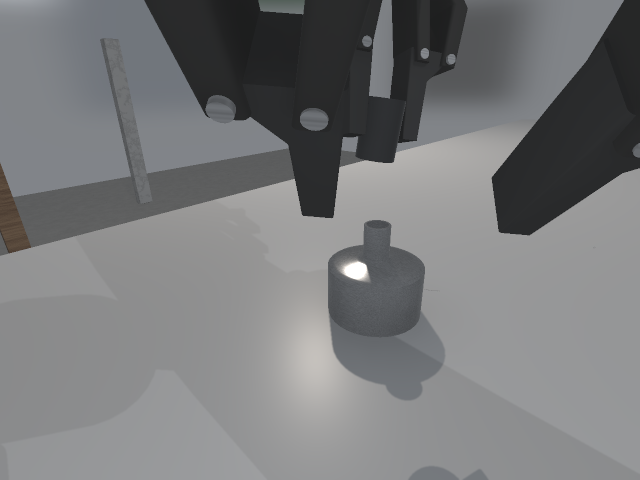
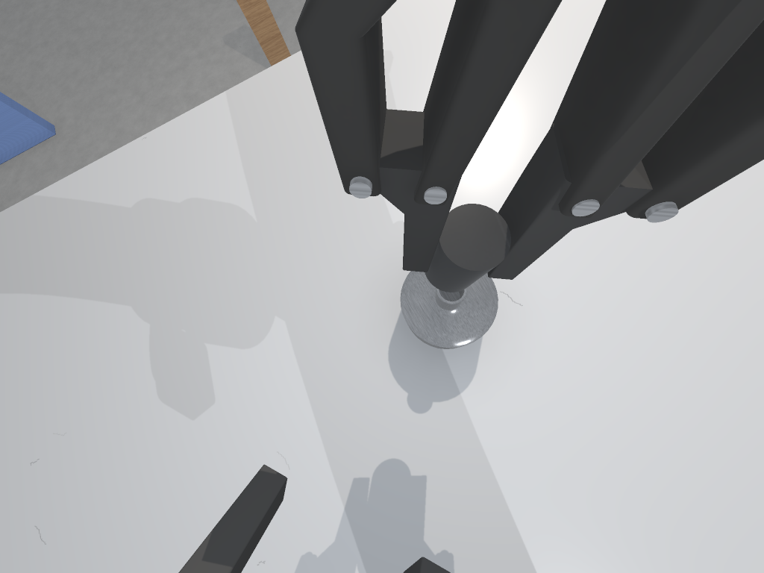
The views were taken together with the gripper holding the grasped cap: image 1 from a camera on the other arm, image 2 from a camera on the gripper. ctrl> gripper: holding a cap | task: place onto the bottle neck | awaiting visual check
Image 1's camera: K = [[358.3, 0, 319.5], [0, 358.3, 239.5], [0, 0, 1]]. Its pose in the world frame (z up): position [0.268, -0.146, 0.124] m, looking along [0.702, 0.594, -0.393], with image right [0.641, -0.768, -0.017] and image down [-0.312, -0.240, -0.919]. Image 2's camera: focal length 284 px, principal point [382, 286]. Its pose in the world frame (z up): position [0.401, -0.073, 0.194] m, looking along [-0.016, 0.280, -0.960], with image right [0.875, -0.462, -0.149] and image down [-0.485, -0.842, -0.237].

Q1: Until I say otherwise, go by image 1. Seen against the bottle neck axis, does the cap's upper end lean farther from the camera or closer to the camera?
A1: farther
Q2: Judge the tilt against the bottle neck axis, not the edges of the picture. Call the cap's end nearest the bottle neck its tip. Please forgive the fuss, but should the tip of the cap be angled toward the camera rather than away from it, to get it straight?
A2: No
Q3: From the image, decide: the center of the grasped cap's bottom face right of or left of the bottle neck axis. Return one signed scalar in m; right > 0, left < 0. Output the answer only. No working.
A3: -0.0033
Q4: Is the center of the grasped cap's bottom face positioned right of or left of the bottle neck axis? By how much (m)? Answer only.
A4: left, 0.0033 m
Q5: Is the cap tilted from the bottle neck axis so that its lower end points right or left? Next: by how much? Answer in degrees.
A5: left, 8°
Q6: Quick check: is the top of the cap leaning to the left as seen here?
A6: No.
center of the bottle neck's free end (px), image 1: [377, 224]
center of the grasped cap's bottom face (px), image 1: [374, 159]
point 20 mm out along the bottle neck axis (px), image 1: [379, 188]
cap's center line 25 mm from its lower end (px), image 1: [383, 107]
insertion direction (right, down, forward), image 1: [0.02, 0.92, 0.39]
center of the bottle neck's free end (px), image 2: [451, 289]
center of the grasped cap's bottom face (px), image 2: [450, 266]
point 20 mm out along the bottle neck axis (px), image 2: [455, 278]
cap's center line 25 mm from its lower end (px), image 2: [470, 241]
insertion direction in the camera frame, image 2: [0.15, 0.24, 0.96]
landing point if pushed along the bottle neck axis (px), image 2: [444, 288]
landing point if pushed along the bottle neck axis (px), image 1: [371, 225]
